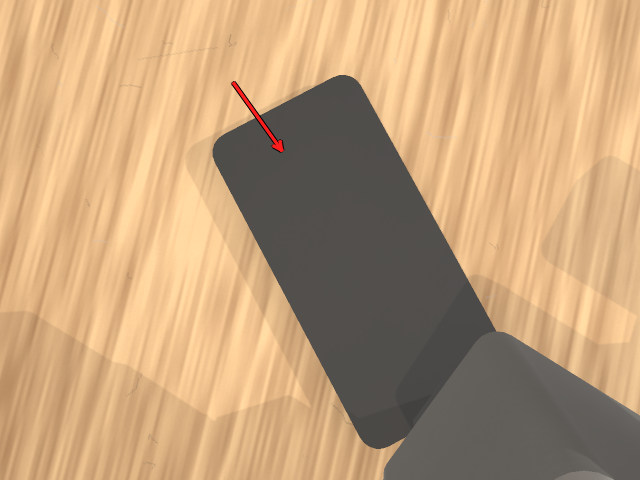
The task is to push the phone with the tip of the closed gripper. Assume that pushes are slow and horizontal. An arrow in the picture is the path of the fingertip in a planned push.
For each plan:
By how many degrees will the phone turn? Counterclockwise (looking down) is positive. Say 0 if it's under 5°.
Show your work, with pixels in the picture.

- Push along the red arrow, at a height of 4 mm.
Center of mass: (359, 257)
Path: (233, 83) to (281, 150)
The line of the push goes through the center of mass.
That leaves almost no lever to turn it.
Answer: 0
